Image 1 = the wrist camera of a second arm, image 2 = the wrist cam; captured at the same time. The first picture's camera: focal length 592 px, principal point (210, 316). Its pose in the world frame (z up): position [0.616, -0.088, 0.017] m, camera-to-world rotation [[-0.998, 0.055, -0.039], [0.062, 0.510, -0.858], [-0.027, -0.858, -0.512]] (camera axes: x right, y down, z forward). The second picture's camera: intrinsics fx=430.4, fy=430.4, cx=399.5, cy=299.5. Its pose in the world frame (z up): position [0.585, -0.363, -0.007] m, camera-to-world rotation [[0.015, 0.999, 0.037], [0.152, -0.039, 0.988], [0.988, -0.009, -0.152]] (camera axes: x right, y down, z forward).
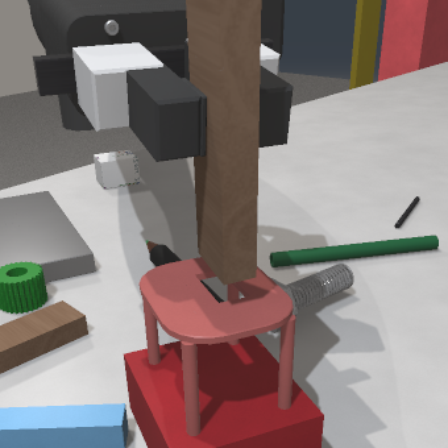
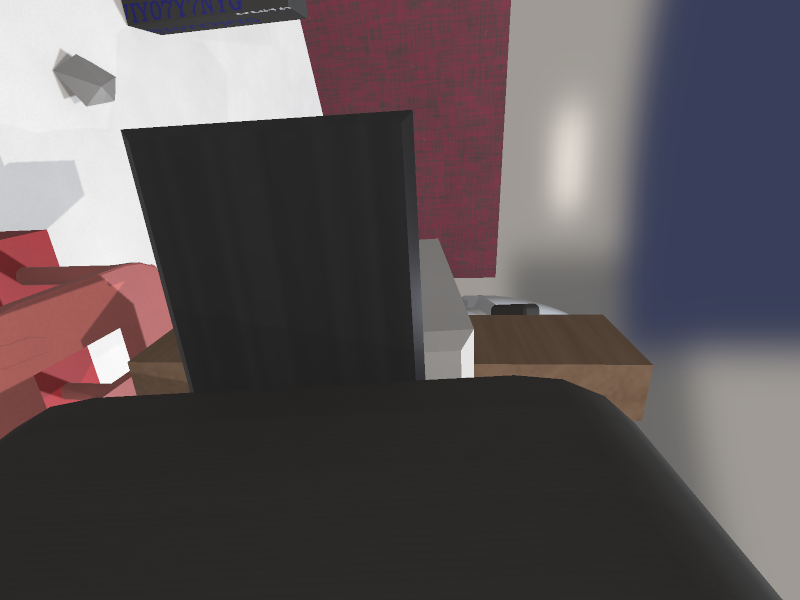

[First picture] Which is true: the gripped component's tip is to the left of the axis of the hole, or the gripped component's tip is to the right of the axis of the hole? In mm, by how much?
right, 1.9 mm

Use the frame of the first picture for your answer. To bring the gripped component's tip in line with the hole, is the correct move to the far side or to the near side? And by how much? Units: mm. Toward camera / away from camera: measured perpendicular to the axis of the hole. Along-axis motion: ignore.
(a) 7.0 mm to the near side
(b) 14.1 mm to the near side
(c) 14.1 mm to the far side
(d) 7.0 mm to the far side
d

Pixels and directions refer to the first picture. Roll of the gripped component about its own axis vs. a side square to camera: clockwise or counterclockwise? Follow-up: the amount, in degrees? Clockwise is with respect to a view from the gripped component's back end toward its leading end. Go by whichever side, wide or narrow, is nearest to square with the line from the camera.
counterclockwise, 23 degrees

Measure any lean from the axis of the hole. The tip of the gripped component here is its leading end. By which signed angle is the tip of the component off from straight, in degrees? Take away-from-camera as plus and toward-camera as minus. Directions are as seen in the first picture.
+5°
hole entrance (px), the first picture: (221, 285)
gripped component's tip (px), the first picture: (226, 264)
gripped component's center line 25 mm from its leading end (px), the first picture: (225, 198)
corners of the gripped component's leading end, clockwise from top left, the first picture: (198, 252), (228, 245), (256, 277), (223, 285)
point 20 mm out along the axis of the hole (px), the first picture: (220, 234)
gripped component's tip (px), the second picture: (168, 360)
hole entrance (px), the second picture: (95, 371)
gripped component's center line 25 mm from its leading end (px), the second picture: (276, 360)
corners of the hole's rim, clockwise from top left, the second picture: (33, 375), (128, 323), (142, 368), (56, 430)
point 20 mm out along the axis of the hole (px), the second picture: (181, 373)
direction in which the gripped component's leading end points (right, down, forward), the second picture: [-1.00, 0.00, 0.07]
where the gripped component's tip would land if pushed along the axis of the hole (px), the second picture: (122, 359)
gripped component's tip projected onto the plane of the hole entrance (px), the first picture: (226, 294)

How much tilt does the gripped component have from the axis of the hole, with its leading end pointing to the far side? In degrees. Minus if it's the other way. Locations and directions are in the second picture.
-5

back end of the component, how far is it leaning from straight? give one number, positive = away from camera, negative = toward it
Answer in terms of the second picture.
+5°
